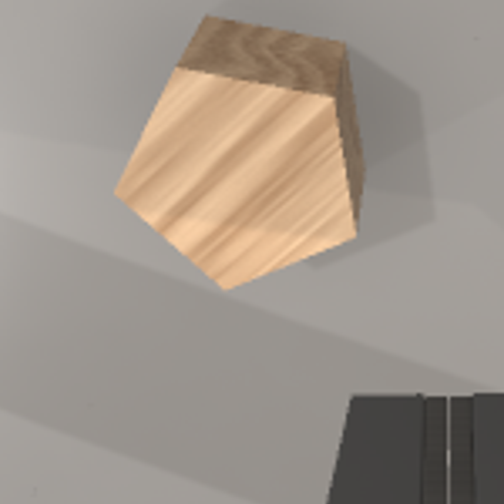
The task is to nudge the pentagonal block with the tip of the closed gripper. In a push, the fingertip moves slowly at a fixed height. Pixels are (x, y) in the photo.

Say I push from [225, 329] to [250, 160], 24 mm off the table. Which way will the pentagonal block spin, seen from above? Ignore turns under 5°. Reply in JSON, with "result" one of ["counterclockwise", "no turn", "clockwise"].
{"result": "no turn"}

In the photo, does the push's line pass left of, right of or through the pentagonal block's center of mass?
Through it
